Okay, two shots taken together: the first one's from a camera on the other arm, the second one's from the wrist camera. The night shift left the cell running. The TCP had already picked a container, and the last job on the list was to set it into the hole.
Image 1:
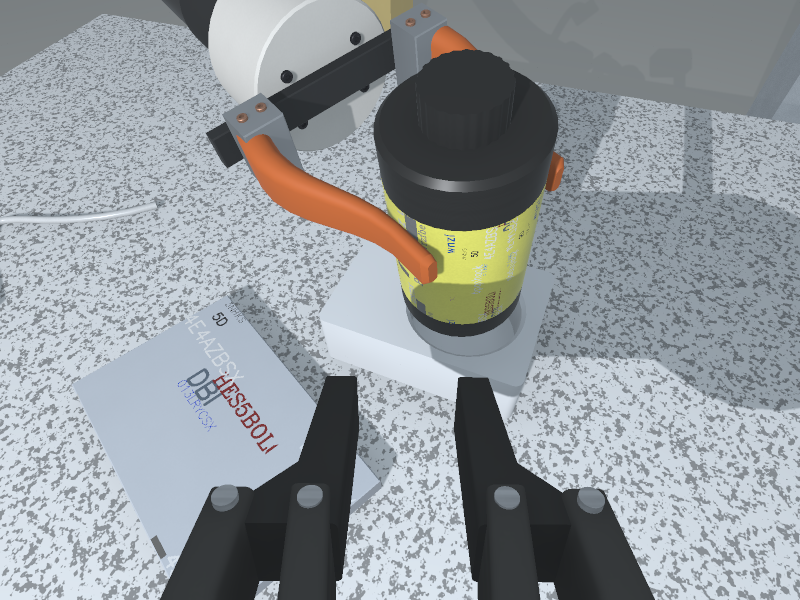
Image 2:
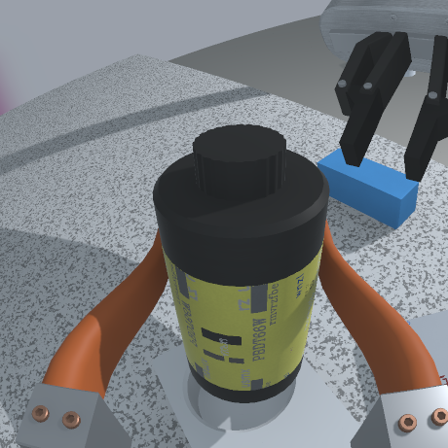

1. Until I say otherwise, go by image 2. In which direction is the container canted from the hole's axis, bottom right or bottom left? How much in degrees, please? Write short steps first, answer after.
Bottom at (245, 354)
50 mm back along its center line: (243, 283)
If it were straight, that would be at (223, 291)
The difference has a component of 21.9 px right
At about 2.65 px/mm, that's 21.9 / 2.65 = 8.3 mm
Its upper end leans asin(8.3 / 50) = 10° that way, so its bottom points left
Answer: 10 deg left
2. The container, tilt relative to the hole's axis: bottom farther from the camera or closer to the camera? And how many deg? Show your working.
Bottom at (245, 354)
50 mm back along its center line: (243, 283)
If it were straight, that would be at (223, 291)
The difference has a component of 1.6 px farther from the camera
At about 1.99 px/mm, that's 1.6 / 1.99 = 0.8 mm
Its upper end leans asin(0.8 / 50) = 1° that way, so its bottom points closer to the camera
Answer: 1 deg closer
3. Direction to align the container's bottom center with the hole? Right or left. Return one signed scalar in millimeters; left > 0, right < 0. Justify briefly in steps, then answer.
Bottom at (245, 354), hole at (238, 379)
Gap along the axis ≈ 23.4 mm
Pushed straight in, it lands at (252, 375)
Its miss has a component of 14.8 px right
Scale that way ≈ 1.9 px/mm
Offset = 14.8 / 1.9 = 7.8 mm
Answer: 7.8
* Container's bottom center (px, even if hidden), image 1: (460, 285)
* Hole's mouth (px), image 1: (465, 305)
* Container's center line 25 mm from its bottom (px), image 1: (461, 254)
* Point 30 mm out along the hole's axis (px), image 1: (471, 265)
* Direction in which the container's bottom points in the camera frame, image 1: [0.08, 0.48, 0.87]
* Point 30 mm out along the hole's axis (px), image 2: (226, 352)
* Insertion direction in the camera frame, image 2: [0.21, 0.77, 0.60]
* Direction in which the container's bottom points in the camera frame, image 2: [0.05, 0.83, 0.56]
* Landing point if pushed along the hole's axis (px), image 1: (457, 315)
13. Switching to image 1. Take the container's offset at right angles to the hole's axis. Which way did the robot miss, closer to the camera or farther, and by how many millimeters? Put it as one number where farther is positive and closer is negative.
-7.0 mm
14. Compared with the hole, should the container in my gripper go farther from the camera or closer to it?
It should go farther from the camera.
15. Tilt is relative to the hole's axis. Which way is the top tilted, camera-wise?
Toward the camera.
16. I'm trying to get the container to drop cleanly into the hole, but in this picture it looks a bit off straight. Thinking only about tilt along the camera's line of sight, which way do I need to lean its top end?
Away from the camera
